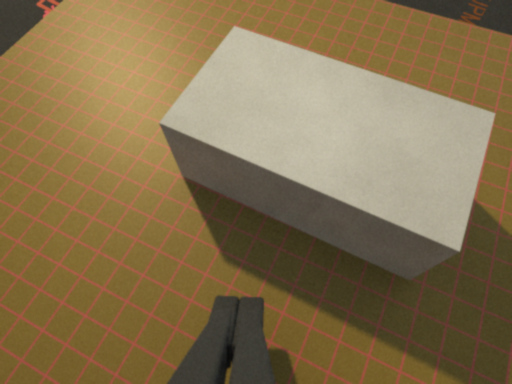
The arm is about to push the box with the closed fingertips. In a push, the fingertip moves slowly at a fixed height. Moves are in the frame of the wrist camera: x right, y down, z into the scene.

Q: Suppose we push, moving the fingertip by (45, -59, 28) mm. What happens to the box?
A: It slides, and turns counterclockwise by about 30° (seen from above).
